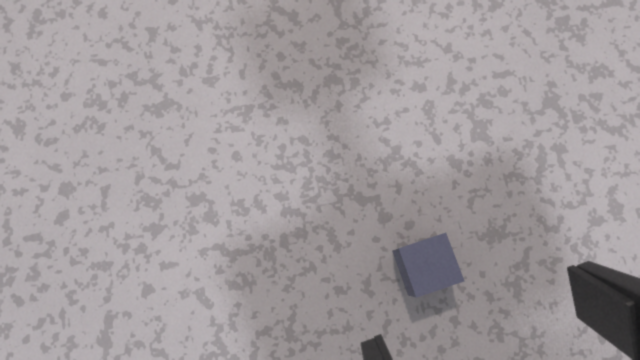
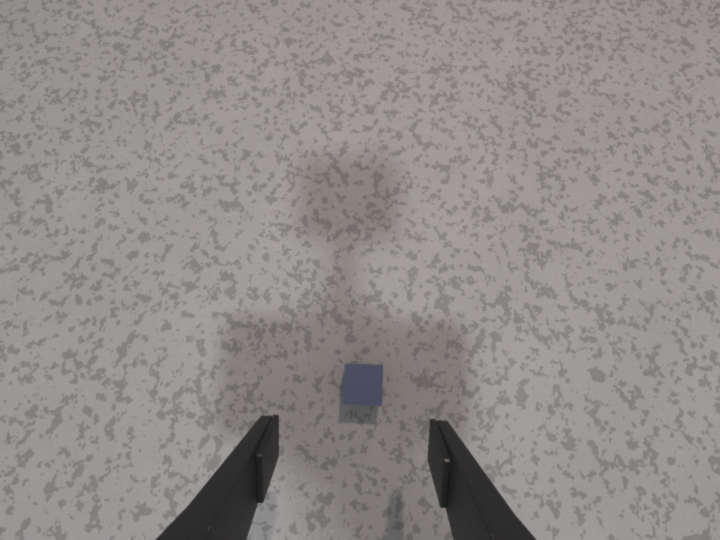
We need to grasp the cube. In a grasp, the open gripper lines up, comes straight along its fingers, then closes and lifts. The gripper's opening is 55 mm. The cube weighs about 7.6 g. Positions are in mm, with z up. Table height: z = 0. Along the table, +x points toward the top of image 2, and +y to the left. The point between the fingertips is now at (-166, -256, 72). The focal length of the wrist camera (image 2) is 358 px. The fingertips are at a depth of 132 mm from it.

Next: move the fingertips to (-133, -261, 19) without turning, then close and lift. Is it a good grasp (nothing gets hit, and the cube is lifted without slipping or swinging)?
Yes

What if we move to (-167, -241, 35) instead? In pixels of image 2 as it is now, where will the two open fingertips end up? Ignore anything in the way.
(264, 424) and (382, 428)

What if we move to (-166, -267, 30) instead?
(319, 420) and (432, 423)
